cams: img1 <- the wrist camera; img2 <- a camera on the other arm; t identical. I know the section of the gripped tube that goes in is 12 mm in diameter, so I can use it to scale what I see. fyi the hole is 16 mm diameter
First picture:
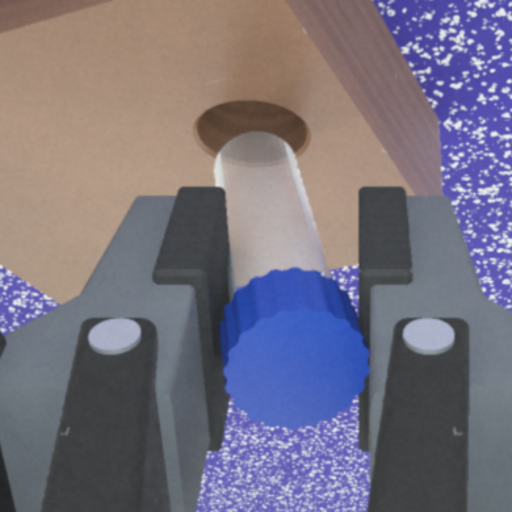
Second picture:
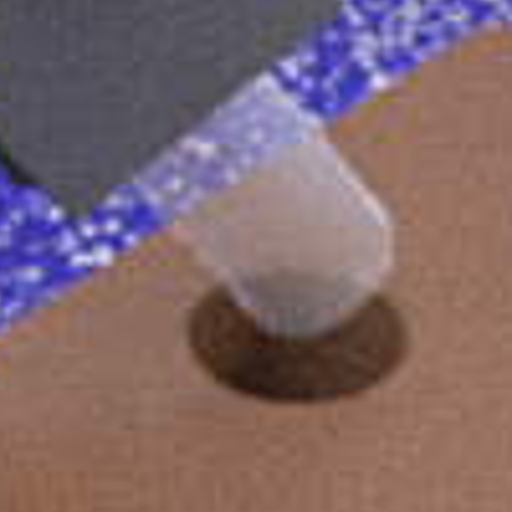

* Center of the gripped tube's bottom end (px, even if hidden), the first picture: (255, 167)
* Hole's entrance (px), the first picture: (252, 135)
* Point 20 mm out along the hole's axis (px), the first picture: (244, 257)
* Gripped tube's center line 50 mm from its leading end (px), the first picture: (297, 369)
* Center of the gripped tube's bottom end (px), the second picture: (329, 276)
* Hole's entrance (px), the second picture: (299, 330)
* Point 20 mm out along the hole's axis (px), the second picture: (299, 99)
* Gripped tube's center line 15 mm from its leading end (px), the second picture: (212, 142)
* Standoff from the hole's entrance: 4 mm
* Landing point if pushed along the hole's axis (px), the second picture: (329, 317)
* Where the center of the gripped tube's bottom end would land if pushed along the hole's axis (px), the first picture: (256, 145)

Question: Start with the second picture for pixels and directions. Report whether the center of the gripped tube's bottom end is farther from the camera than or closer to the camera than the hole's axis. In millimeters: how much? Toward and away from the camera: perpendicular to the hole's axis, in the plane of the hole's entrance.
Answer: Farther, 2 mm

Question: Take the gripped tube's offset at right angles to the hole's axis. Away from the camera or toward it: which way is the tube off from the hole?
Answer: away

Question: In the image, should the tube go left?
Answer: Yes

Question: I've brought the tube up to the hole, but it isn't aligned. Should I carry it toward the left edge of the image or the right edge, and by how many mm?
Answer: The left edge, 2 mm

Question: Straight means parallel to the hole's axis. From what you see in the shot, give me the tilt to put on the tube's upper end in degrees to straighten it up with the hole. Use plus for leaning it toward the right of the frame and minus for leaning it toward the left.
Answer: 33.3°

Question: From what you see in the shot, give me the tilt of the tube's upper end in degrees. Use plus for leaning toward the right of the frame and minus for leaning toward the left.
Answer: -33.3°

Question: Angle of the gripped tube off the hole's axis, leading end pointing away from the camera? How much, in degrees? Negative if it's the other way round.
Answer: 5.4

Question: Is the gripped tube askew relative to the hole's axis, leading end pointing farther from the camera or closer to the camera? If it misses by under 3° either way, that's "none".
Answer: Farther

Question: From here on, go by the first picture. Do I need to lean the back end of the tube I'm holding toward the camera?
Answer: No.
